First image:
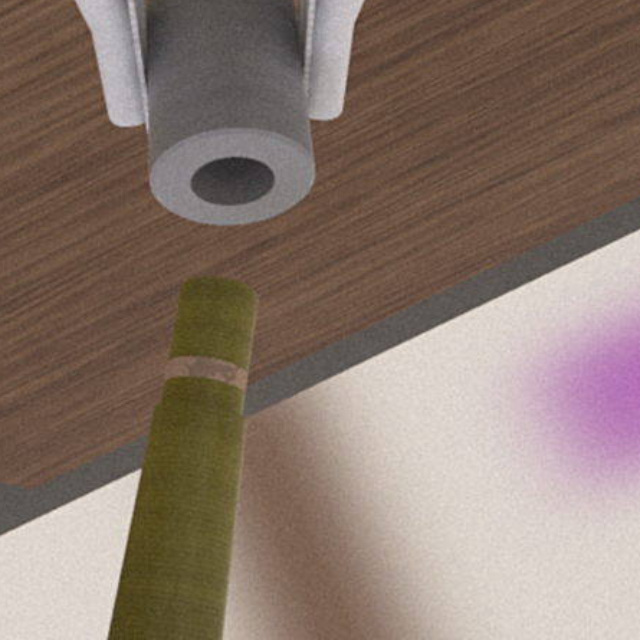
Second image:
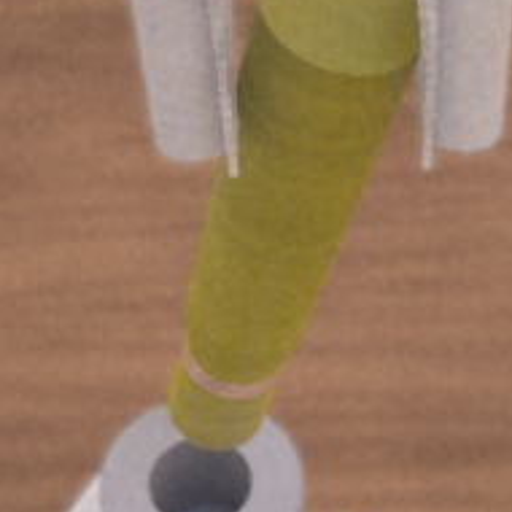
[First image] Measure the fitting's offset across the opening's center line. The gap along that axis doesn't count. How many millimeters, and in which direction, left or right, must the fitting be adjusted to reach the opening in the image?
2.1 mm, right
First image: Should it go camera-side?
Yes.
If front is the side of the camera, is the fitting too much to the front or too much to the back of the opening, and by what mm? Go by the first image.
Too much to the back, 0.8 mm.
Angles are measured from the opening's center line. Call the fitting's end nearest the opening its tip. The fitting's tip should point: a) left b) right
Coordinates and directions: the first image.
a
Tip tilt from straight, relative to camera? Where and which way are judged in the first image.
7° toward the camera.
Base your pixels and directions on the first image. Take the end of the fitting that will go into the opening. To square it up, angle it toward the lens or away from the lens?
Away from the lens
